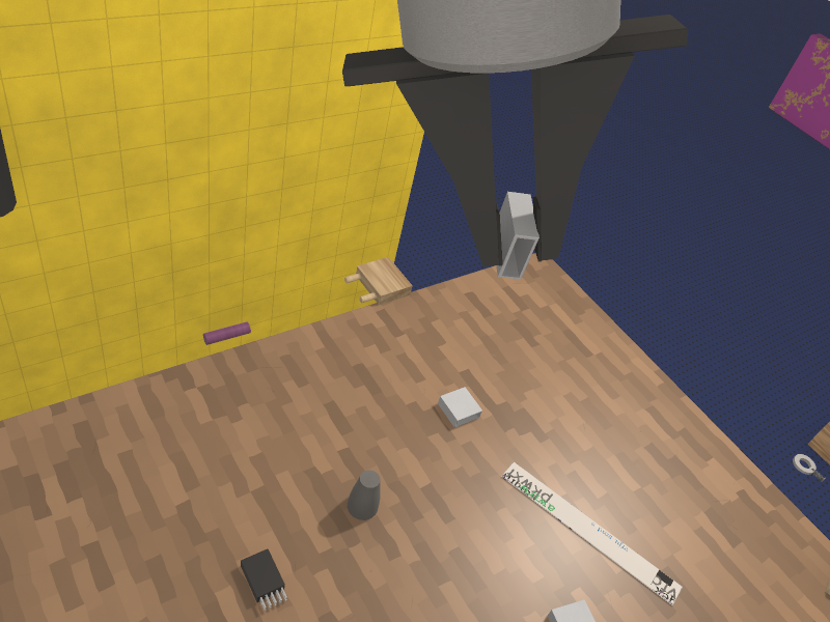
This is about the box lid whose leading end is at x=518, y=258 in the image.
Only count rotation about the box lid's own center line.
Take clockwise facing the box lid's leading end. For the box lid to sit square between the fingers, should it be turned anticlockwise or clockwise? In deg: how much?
anticlockwise, 17°

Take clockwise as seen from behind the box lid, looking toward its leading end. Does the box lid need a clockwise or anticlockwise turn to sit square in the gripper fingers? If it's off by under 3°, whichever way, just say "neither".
clockwise

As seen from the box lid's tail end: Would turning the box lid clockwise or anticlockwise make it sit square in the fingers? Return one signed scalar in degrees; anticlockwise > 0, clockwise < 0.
-17

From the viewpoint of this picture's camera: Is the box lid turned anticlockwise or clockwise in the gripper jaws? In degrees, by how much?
clockwise, 17°
